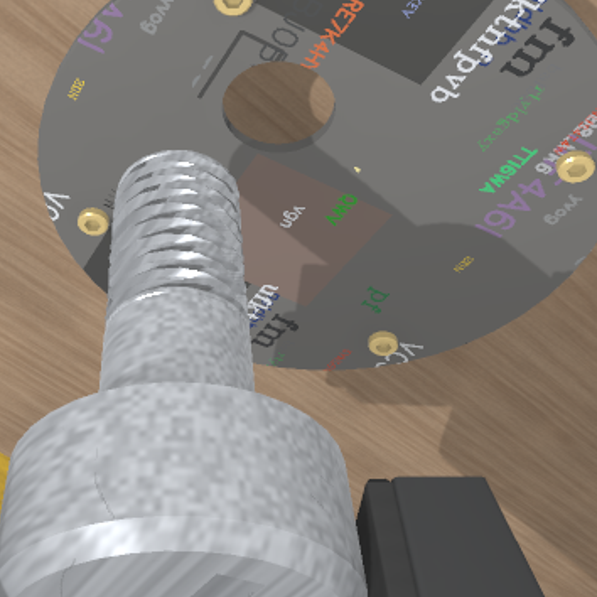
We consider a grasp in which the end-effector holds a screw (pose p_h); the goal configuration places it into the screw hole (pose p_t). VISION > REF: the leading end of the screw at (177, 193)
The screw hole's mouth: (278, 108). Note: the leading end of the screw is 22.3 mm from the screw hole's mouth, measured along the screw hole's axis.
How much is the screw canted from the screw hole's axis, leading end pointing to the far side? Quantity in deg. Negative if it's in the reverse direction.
-1

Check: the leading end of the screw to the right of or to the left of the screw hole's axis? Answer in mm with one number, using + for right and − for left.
-13.2

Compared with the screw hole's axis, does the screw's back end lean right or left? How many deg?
Right, 5 deg

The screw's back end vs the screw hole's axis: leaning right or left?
Right

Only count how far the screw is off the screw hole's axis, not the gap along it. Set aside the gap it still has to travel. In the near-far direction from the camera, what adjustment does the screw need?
Move it farther from the camera.

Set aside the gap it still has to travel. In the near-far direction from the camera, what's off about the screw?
It's too near the camera.

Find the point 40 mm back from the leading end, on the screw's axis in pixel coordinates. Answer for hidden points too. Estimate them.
(177, 500)

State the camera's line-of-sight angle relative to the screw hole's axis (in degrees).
36 deg

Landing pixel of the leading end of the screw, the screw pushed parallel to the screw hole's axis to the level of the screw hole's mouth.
(191, 94)
